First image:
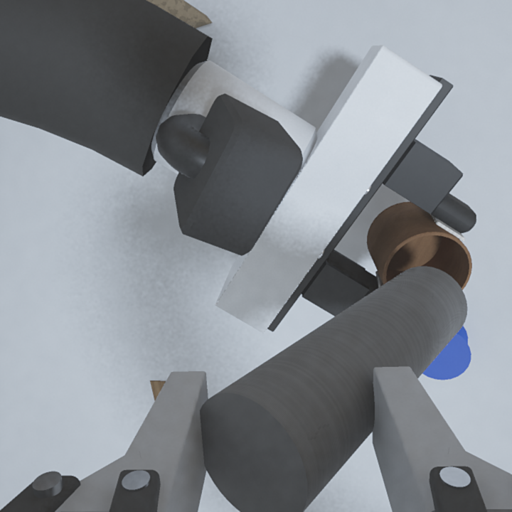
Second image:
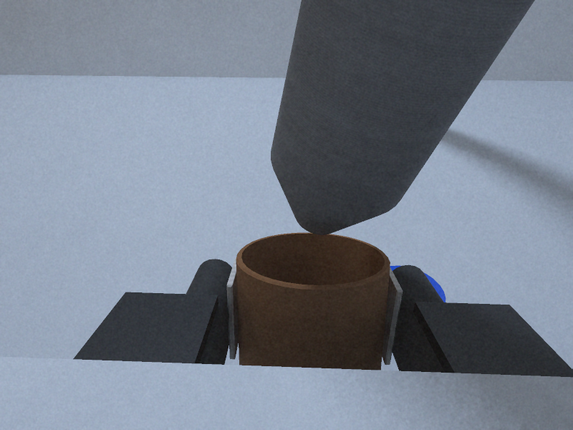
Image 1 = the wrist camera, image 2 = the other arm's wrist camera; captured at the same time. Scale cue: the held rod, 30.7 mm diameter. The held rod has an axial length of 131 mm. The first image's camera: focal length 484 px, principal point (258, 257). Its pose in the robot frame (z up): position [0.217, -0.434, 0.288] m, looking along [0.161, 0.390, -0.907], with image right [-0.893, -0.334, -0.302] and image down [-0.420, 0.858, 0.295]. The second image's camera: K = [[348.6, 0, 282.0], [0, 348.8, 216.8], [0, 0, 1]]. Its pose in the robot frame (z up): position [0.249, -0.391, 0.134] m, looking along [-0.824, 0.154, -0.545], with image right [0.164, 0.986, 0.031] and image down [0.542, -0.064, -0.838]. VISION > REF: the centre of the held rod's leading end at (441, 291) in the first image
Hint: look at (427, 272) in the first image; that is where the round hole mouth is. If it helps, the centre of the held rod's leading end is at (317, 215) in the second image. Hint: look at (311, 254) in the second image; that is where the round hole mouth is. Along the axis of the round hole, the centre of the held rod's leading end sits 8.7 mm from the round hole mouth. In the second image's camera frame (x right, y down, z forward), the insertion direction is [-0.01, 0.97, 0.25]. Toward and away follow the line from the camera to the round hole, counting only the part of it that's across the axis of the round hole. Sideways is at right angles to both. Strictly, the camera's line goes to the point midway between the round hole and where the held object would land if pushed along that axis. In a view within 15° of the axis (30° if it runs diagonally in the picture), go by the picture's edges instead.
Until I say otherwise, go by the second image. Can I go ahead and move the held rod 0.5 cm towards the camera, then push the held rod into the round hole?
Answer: No. Swing the held rod's back end 13 degrees left and 35 degrees away from the camera, pivoting on its tip. Then make that move, and slide it straight in.
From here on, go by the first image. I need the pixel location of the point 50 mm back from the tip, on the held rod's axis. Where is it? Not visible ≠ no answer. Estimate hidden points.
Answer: (394, 331)
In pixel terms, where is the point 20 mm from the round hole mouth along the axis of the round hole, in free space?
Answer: (442, 296)
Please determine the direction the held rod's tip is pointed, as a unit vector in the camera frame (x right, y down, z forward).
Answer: [0.61, -0.23, 0.76]
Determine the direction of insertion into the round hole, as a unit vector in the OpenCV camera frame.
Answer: [0.01, -0.44, 0.90]
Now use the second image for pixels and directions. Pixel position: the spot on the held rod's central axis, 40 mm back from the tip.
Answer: (376, 73)
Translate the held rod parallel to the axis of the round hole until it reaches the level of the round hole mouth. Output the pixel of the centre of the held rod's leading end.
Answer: (316, 247)
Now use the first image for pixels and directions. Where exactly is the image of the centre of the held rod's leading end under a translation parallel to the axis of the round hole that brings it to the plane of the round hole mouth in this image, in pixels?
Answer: (434, 281)
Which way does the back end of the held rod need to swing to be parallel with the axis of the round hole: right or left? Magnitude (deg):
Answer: Right, 24 degrees
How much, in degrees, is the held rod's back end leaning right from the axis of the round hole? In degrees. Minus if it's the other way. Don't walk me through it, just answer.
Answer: -24
